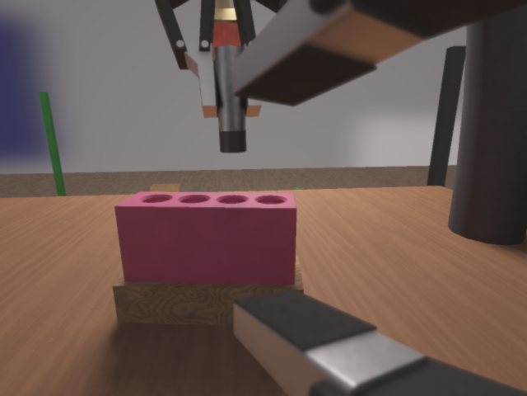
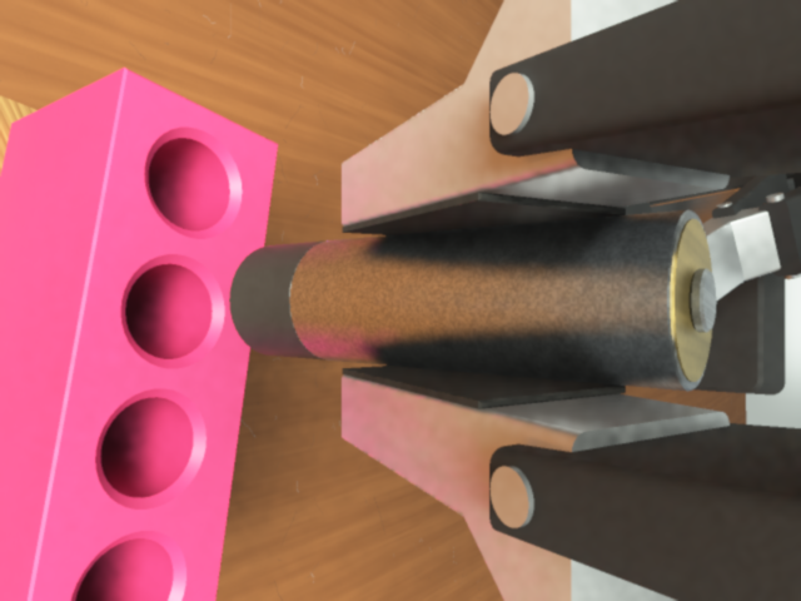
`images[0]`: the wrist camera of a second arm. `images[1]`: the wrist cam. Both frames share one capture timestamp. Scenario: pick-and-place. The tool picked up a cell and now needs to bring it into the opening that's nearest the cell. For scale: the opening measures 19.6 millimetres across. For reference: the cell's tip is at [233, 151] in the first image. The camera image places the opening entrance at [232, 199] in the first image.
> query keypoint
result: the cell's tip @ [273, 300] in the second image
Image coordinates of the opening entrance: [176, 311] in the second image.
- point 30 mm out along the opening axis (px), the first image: [231, 156]
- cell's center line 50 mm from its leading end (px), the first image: [230, 73]
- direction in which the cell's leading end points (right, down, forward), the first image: [0.02, 0.96, 0.26]
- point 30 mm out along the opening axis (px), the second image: [273, 310]
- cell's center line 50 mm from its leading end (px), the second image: [556, 300]
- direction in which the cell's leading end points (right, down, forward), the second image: [-0.79, 0.00, 0.62]
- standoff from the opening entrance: 33 mm
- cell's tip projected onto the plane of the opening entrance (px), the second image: [164, 303]
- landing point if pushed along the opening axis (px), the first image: [234, 198]

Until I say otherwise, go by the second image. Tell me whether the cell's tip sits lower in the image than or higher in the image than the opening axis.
higher

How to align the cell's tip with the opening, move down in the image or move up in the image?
down

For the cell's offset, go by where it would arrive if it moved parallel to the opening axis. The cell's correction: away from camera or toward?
Away from the camera.

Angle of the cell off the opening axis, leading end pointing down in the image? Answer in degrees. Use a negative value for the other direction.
-1

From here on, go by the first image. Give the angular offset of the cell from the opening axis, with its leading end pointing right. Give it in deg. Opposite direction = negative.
+1
